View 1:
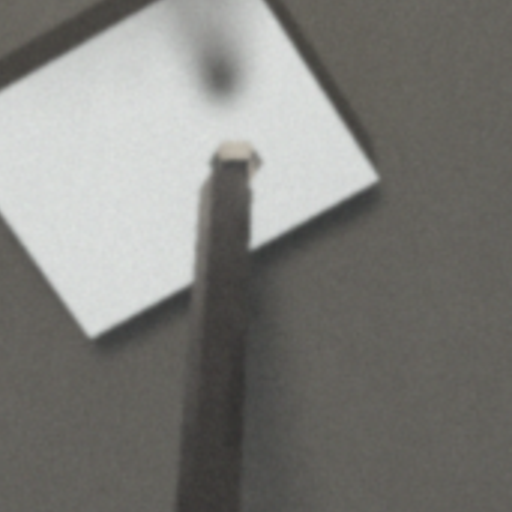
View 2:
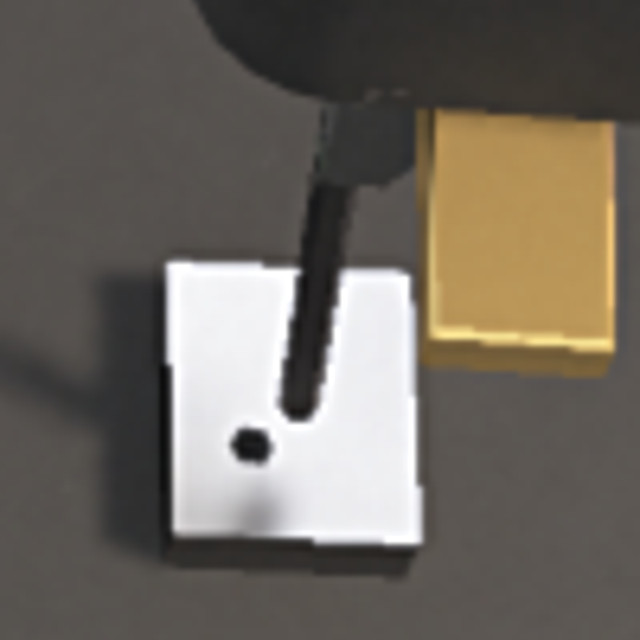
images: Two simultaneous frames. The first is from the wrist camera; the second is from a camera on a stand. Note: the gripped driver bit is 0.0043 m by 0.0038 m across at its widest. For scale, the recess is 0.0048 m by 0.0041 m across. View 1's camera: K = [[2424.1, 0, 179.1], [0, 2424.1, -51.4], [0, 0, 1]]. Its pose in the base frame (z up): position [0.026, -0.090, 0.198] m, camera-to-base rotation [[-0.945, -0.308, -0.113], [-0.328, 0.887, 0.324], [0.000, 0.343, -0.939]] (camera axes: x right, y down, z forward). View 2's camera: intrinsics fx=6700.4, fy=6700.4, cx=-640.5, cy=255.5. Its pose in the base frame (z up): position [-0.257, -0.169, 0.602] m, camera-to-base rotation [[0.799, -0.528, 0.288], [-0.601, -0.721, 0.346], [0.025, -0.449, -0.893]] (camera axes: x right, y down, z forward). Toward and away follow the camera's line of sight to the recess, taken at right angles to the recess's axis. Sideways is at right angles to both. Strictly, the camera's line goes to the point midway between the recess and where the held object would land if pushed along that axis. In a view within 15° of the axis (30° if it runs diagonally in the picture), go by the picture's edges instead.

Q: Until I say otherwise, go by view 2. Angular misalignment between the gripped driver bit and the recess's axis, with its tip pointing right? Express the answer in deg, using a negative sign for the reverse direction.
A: 5
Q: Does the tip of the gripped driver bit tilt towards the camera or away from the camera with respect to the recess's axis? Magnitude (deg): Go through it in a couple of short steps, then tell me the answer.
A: If it were straight, the gripped driver bit would be seen about 27° from end-on
It's seen about 31° from end-on
Its back end leans 31 - 27 = 4° away from the camera, so its tip points towards the camera
Answer: 4° towards
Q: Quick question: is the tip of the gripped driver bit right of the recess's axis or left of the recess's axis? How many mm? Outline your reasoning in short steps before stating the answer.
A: Tip at [298, 406], recess at [251, 446]
Gap along the axis ≈ 10.7 mm
Pushed straight in, it lands at [282, 453]
Its miss has a component of 30.7 px right
Scale that way ≈ 10.28 px/mm
Offset = 30.7 / 10.28 = 3.0 mm
Answer: 3.0 mm right
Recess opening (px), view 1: [235, 163]
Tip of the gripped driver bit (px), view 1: [226, 187]
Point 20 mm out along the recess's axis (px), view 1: [241, 271]
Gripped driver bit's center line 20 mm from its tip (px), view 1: [218, 329]
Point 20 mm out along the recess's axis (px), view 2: [282, 357]
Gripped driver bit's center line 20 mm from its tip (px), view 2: [316, 297]
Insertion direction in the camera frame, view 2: [-0.03, 0.45, 0.89]
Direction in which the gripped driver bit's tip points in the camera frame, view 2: [0.04, 0.53, 0.84]
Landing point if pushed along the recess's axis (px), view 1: [223, 133]
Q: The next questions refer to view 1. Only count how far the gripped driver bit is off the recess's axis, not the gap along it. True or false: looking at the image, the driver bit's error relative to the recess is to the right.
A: False
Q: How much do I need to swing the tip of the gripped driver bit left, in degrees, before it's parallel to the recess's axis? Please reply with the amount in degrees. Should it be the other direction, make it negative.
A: 3
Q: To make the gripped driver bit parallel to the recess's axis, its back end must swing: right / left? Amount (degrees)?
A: 3° right
